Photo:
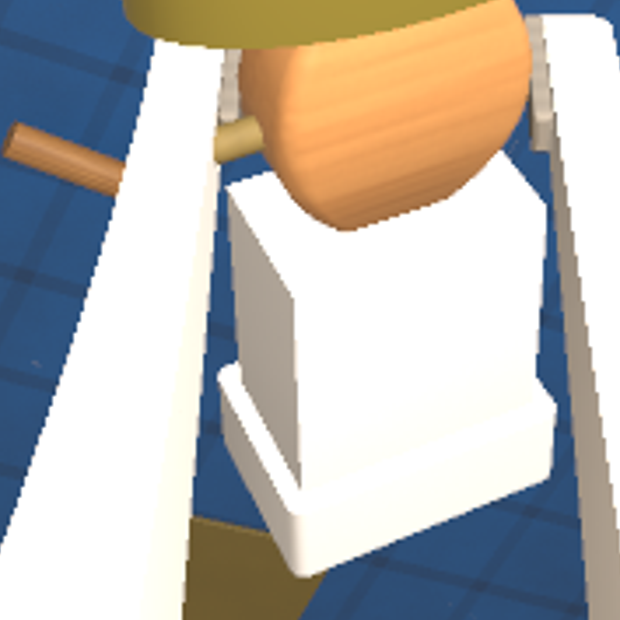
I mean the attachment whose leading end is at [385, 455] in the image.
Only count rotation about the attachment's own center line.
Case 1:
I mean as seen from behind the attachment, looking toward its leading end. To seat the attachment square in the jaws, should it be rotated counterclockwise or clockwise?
Clockwise
